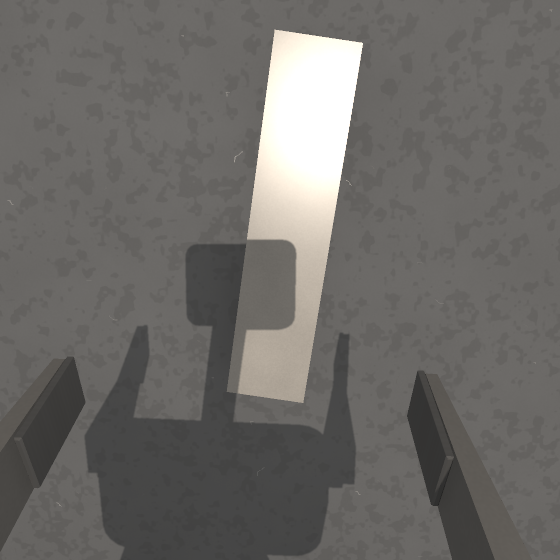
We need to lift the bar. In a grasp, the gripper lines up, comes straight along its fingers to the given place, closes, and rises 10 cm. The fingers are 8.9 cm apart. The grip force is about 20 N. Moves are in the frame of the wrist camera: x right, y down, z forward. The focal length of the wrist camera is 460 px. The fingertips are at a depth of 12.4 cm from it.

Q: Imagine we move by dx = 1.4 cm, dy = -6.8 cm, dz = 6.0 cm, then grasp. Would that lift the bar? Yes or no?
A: No

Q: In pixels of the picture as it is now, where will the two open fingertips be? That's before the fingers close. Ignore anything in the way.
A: (181, 177) and (405, 185)

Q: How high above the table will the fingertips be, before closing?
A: 3.1 cm

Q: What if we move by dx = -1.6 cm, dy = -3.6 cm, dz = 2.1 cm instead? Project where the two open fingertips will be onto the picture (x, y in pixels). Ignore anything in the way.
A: (57, 251) and (340, 261)

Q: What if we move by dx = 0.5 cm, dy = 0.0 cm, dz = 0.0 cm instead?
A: (97, 379) and (428, 393)

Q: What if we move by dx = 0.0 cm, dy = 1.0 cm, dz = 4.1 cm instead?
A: (129, 381) and (378, 392)

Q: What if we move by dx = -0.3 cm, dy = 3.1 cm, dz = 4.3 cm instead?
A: (122, 440) and (367, 451)
